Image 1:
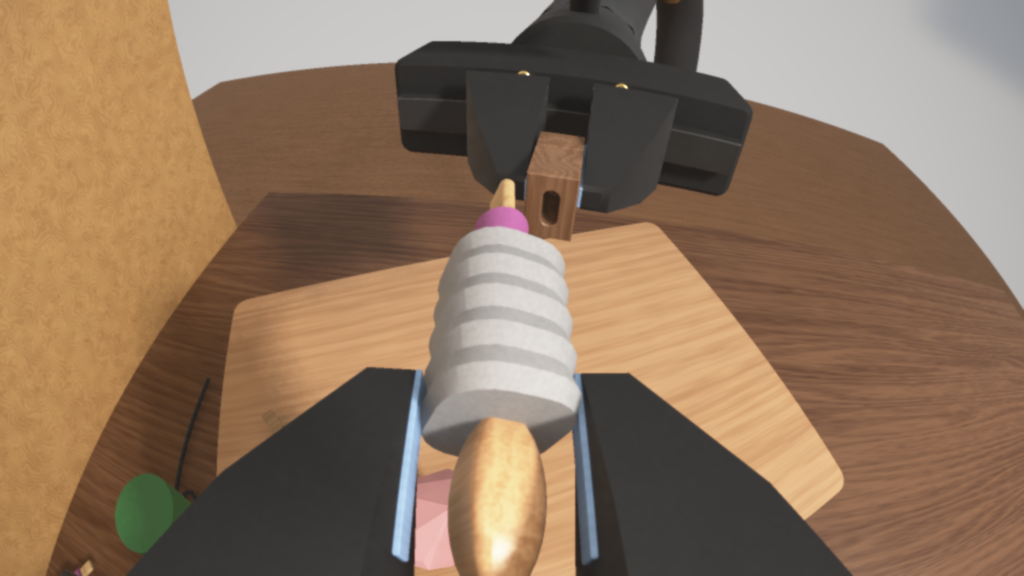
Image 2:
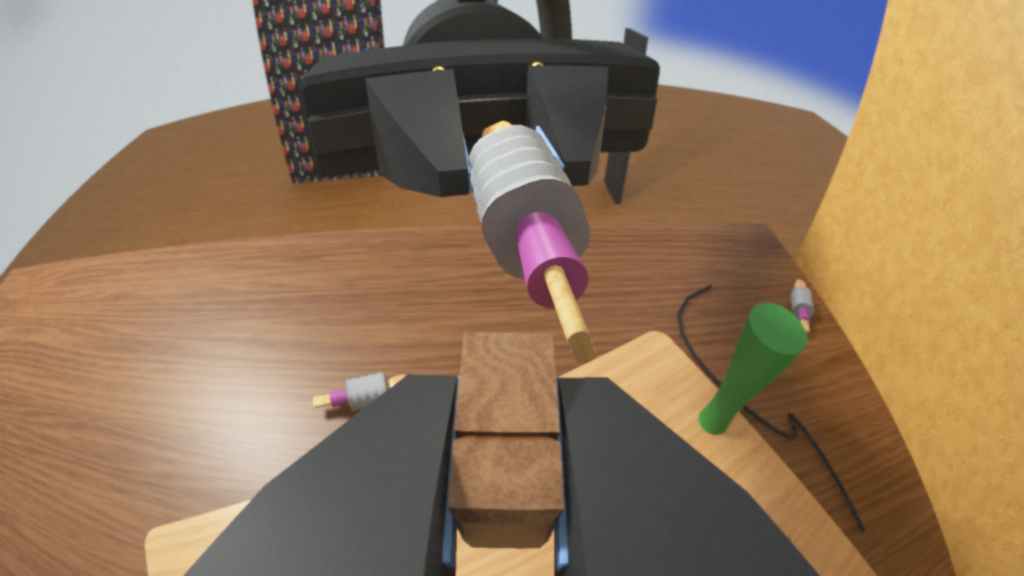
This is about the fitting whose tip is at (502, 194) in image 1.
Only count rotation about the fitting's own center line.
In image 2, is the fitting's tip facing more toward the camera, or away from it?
Toward
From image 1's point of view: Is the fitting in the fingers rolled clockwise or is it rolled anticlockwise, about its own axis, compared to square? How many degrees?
22° clockwise
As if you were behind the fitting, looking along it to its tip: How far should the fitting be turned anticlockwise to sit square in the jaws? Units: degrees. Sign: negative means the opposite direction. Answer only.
22
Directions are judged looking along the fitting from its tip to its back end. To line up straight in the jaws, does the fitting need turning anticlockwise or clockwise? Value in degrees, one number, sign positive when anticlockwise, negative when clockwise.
-22
